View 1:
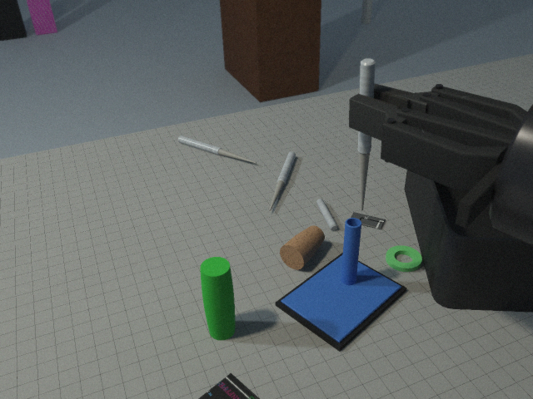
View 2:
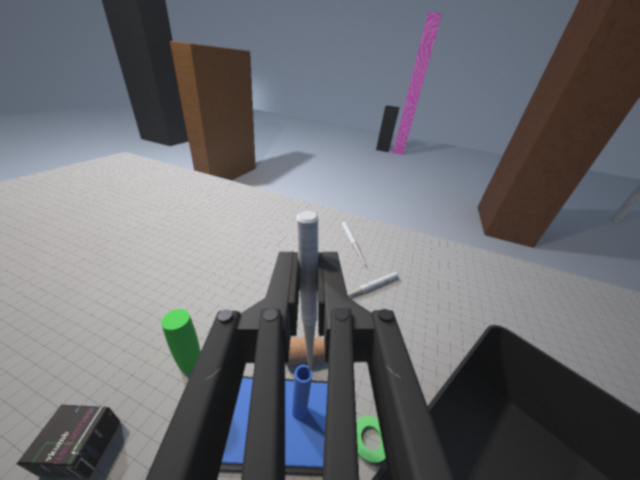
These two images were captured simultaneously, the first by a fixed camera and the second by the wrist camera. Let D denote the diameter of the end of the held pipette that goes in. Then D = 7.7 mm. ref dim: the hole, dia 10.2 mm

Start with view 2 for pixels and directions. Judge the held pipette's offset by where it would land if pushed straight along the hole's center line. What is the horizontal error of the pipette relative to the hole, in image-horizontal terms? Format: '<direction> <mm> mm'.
right 4 mm
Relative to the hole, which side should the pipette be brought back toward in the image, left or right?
Left
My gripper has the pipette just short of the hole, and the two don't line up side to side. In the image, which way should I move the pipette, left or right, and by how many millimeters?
Left, 4 mm
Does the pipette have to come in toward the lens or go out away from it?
out
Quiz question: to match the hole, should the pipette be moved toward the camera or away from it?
Away from it
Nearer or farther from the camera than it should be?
nearer
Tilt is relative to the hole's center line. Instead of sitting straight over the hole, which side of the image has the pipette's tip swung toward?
Right
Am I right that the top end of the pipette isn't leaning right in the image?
Yes
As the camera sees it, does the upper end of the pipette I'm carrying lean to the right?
No
